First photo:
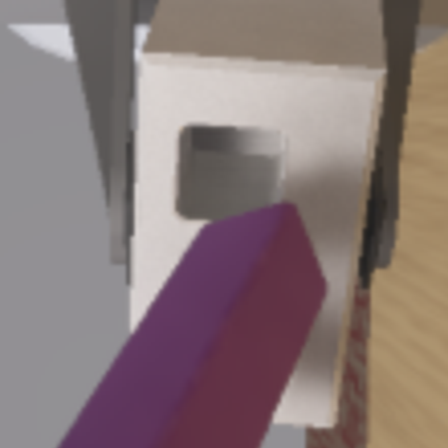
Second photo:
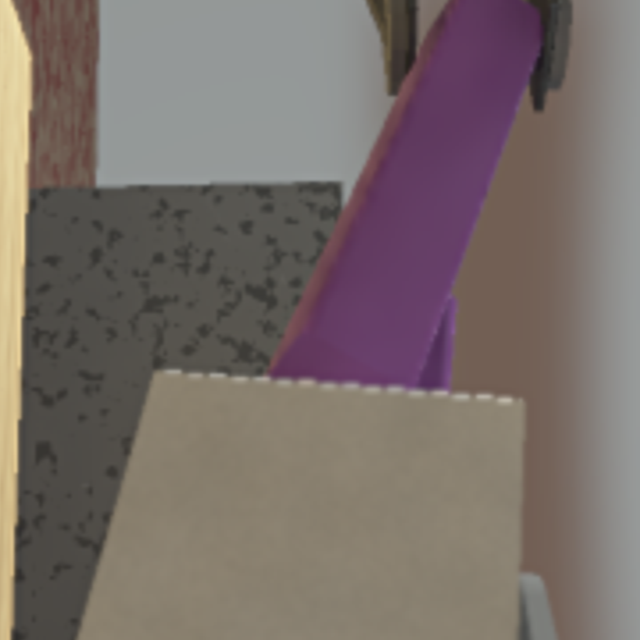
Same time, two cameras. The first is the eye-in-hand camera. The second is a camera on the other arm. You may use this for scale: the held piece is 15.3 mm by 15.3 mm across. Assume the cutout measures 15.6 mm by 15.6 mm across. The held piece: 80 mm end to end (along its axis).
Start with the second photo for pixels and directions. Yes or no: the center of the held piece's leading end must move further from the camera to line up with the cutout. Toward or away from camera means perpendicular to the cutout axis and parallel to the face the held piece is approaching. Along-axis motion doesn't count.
No
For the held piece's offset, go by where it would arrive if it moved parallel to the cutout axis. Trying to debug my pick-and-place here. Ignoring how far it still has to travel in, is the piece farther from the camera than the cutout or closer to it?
Farther
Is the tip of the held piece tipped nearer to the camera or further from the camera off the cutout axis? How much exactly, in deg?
1° further
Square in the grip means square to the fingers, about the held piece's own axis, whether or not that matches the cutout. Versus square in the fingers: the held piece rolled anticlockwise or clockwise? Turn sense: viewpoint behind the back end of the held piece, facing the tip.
Anticlockwise
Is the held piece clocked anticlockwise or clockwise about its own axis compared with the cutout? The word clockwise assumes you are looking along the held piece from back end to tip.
Anticlockwise
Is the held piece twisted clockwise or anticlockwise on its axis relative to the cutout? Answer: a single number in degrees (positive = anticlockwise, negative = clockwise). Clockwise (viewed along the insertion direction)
27
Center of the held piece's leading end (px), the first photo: [263, 261]
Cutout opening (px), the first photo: [228, 177]
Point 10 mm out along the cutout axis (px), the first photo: [224, 205]
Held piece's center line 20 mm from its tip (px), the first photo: [227, 328]
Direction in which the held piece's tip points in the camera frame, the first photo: [0.32, -0.52, 0.79]
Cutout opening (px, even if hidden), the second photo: [371, 489]
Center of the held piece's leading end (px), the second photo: [332, 394]
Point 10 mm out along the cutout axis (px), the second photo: [380, 418]
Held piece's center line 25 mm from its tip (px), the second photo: [390, 257]
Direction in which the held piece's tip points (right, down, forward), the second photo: [-0.32, 0.76, -0.57]
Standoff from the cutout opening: 17.1 mm
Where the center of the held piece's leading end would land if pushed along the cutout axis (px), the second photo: [314, 509]
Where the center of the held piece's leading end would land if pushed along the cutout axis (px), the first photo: [268, 209]
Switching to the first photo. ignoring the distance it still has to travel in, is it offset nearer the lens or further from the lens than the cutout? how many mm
further from the lens, 4.5 mm
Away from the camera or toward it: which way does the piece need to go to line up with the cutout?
toward
